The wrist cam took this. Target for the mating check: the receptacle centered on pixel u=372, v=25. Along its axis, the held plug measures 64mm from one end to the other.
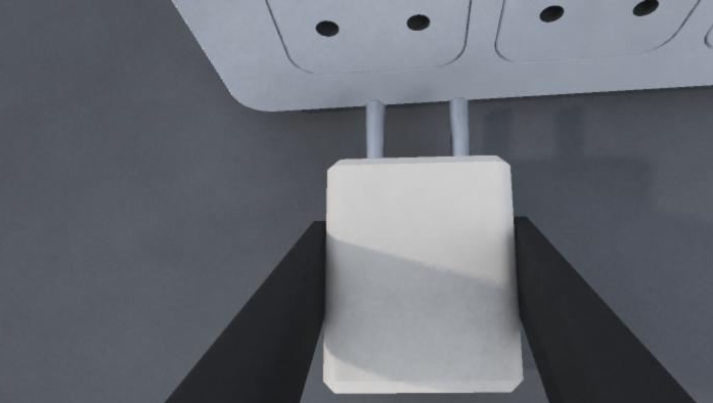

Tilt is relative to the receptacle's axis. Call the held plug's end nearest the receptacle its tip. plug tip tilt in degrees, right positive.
2
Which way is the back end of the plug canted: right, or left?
It's canted left.
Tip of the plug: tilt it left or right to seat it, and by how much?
Left by 2°
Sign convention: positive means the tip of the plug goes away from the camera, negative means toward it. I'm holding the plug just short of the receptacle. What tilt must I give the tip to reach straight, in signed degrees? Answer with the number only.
4
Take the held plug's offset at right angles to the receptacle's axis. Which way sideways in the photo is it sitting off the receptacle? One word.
right
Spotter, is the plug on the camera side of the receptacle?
No
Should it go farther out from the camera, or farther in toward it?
Farther in toward the camera, 13.8 mm.
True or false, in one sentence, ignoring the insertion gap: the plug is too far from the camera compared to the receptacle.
True, it is too far from the camera.
